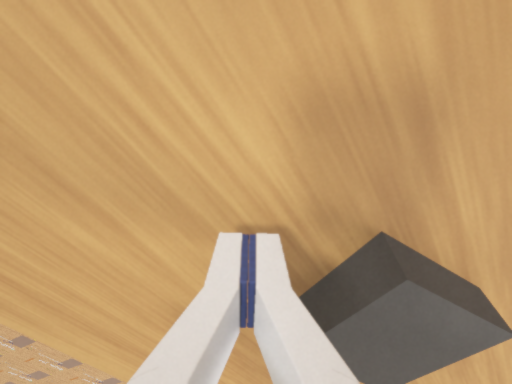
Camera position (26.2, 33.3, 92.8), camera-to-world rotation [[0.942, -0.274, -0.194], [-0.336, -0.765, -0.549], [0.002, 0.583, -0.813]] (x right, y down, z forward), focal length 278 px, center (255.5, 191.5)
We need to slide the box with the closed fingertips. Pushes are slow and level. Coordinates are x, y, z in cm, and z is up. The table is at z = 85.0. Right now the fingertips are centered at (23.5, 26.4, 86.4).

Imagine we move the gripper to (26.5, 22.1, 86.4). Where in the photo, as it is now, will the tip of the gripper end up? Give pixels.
(354, 307)

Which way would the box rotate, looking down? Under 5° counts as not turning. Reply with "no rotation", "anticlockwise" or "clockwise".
no rotation
